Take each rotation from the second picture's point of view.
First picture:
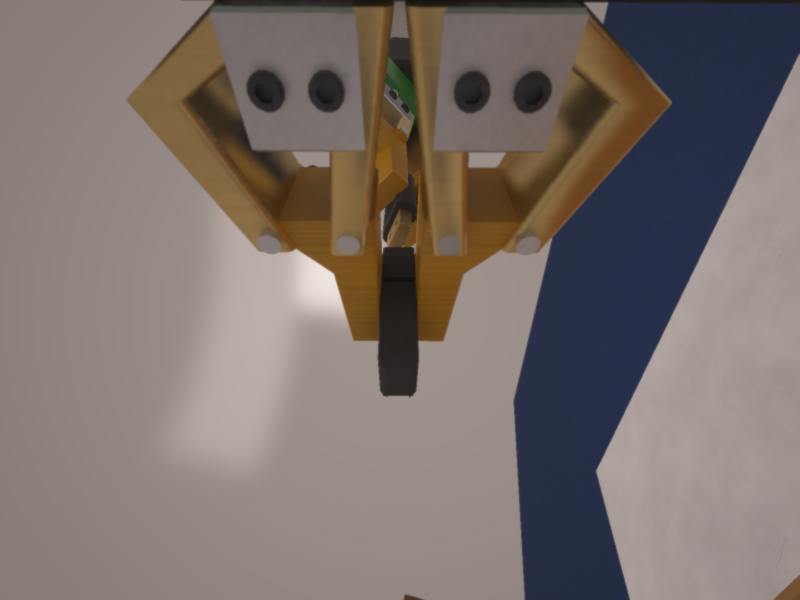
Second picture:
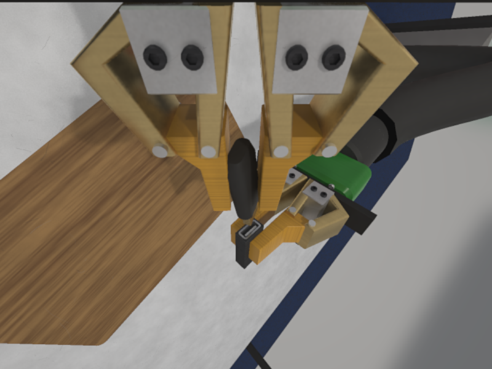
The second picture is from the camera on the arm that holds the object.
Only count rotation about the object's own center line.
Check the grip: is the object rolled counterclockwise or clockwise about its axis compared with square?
clockwise
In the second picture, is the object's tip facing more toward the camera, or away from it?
away
